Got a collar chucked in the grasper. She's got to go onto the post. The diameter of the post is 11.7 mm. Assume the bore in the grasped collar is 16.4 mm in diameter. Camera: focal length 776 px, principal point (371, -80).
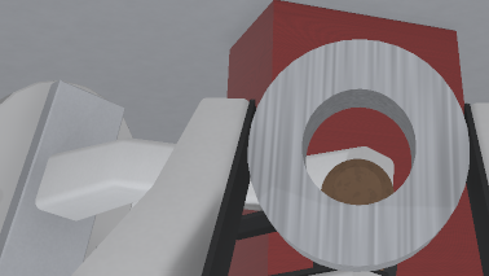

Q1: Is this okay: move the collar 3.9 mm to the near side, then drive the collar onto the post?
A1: Not yet. Swing the collar's tail end 10 degrees to the far side, pivoting on its leading end. Then make that move, and push it straight on.
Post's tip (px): (357, 190)
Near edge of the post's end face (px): (356, 215)
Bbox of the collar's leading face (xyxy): [256, 61, 460, 271]
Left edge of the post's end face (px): (333, 189)
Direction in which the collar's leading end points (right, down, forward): [-0.02, 0.48, 0.88]
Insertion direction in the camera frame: [-0.03, 0.61, 0.79]
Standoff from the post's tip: 2.8 mm
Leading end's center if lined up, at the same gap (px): (357, 184)
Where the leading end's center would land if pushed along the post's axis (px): (358, 166)
